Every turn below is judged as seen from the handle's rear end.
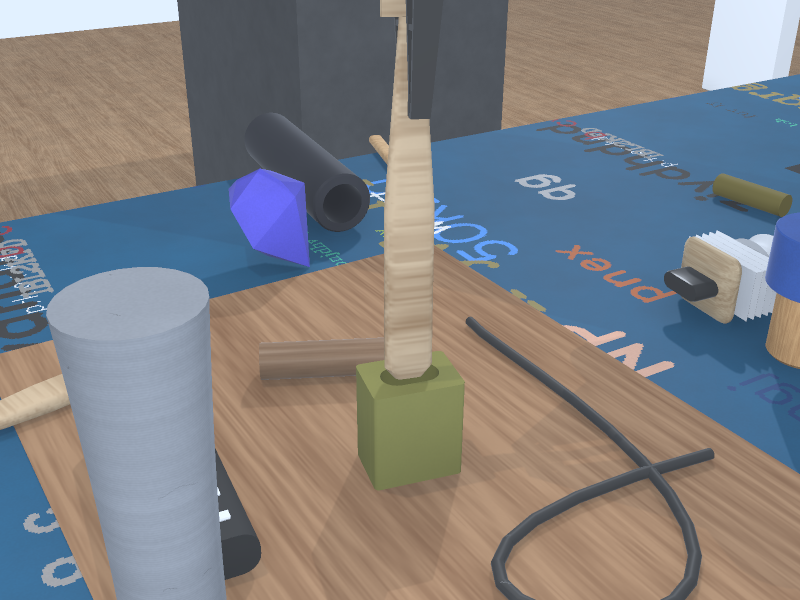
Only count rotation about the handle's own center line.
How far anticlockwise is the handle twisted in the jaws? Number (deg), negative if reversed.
+7
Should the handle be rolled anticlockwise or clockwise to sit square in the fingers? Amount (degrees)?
7 deg clockwise
